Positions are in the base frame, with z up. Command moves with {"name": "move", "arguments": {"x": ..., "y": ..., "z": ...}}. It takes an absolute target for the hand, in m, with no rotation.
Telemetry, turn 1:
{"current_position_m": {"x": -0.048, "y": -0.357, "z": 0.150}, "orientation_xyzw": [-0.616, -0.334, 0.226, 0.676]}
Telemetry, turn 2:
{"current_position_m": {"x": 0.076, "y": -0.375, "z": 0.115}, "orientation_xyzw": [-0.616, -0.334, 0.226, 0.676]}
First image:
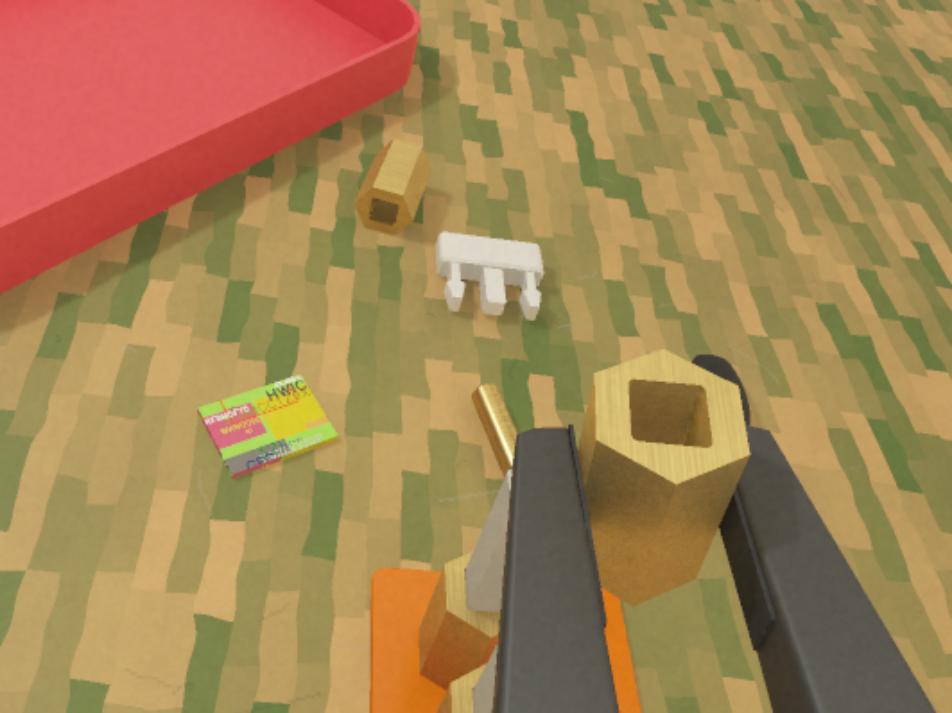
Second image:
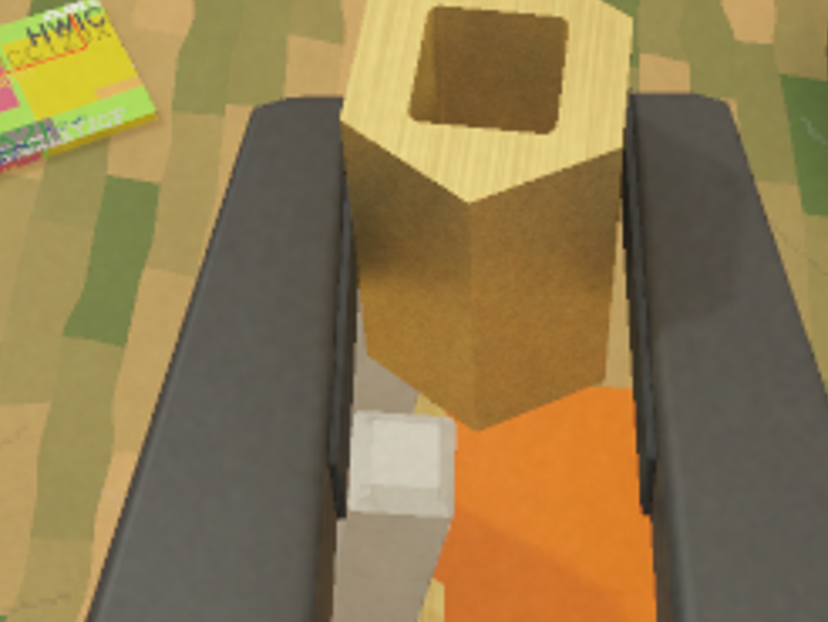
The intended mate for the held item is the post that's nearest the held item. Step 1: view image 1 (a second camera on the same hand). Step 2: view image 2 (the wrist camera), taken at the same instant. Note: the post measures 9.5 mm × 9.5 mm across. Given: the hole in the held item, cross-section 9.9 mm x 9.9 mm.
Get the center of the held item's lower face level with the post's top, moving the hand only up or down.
{"name": "move", "arguments": {"x": 0.076, "y": -0.375, "z": 0.088}}
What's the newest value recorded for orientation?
[-0.616, -0.334, 0.226, 0.676]
